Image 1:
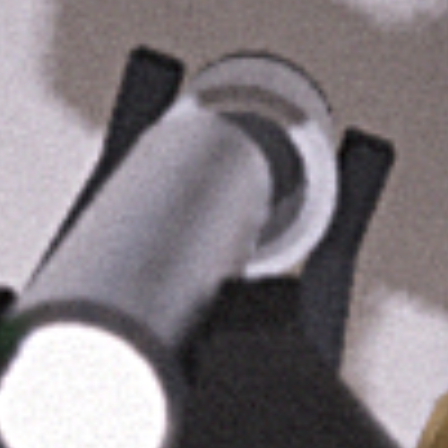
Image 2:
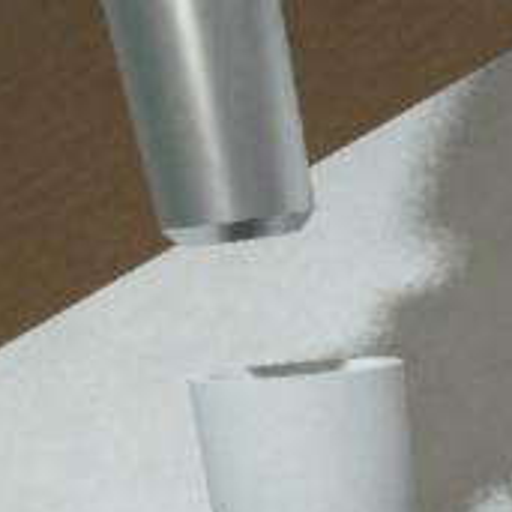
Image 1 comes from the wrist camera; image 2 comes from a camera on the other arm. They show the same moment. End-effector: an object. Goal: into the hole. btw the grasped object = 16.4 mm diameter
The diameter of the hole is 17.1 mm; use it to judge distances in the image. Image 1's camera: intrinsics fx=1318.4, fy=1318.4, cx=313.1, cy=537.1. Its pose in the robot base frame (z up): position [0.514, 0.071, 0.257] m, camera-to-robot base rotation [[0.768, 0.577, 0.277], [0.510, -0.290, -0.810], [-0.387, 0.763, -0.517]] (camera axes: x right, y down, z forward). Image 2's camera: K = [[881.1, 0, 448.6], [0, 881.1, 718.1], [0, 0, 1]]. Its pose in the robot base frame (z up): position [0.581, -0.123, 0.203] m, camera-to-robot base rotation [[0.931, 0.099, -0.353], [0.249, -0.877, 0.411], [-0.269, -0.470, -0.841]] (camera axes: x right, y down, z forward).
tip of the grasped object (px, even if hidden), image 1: (201, 183)
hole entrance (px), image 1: (238, 184)
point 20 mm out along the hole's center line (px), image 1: (227, 222)
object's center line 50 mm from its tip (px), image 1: (101, 365)
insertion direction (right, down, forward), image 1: [0.01, -0.45, 0.89]
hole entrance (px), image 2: (296, 368)
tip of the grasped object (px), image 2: (242, 237)
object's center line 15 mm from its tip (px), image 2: (205, 64)
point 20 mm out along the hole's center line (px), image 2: (267, 158)
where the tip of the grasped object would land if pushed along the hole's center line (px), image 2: (262, 370)
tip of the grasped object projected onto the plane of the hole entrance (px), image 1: (211, 160)
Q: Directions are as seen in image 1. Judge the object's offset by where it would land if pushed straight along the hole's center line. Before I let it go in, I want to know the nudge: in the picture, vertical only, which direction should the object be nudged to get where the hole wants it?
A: Down
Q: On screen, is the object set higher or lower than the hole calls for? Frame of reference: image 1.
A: higher
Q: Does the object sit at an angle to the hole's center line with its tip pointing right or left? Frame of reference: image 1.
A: right
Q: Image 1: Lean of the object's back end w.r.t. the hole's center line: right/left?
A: left
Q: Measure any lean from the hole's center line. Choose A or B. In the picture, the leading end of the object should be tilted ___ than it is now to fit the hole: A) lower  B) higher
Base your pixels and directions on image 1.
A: A
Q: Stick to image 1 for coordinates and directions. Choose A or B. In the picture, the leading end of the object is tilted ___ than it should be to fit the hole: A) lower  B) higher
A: B
